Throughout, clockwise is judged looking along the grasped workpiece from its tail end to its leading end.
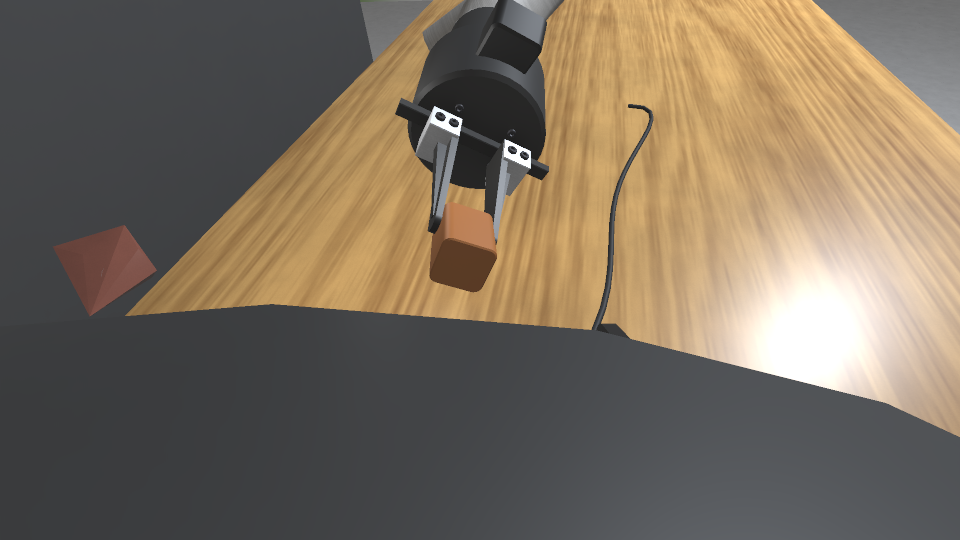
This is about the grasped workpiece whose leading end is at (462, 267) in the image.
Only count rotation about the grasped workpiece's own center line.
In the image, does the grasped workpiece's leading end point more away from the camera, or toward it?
Toward
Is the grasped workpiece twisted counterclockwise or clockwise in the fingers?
Clockwise
